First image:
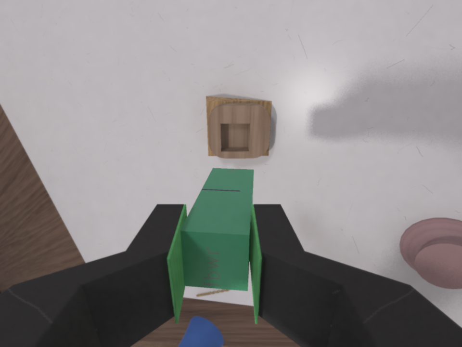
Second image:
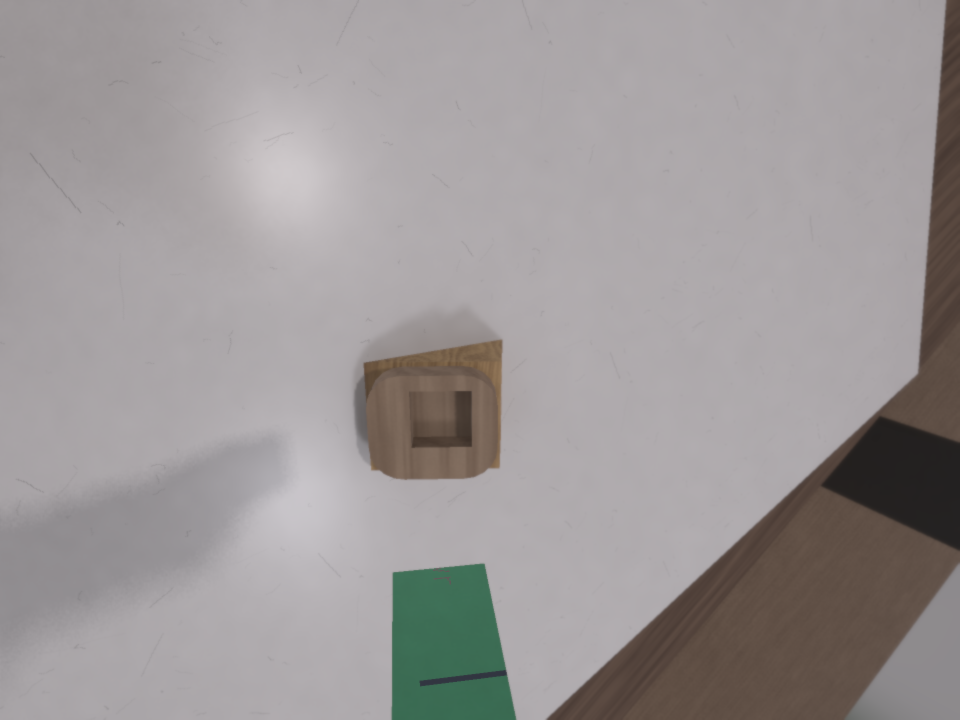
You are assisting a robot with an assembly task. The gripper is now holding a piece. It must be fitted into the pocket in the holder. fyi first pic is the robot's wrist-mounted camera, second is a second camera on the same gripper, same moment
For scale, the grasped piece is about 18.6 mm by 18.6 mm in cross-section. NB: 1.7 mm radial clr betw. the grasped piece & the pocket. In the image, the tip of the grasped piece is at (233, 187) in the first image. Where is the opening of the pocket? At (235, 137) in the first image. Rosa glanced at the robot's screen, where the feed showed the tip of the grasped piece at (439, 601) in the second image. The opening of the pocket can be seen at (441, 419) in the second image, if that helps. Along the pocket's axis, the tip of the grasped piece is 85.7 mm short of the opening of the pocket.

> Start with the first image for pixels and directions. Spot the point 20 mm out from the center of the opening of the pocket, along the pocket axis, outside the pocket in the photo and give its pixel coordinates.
(235, 146)
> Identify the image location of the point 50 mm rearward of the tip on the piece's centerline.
(216, 256)
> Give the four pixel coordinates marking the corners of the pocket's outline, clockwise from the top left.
(220, 123), (249, 123), (249, 151), (220, 151)
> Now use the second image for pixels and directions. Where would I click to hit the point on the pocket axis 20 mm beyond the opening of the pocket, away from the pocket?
(439, 446)
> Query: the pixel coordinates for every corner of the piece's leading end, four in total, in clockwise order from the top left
(392, 572), (484, 563), (483, 629), (397, 638)
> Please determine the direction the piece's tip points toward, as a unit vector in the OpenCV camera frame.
[-0.14, -0.39, 0.91]
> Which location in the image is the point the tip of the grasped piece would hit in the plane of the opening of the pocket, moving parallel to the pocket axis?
(448, 423)
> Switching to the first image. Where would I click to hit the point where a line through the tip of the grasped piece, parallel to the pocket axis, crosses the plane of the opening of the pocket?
(231, 136)
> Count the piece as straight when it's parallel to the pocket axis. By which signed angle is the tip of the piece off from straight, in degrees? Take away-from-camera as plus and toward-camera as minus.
+4.5°
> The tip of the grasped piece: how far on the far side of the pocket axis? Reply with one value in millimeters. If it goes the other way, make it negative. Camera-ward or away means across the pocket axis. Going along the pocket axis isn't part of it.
-1.5
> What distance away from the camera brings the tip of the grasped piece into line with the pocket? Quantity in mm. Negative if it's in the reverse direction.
1.5
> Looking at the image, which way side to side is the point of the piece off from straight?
Right
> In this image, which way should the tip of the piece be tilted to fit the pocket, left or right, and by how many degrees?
Left, 6.0 degrees
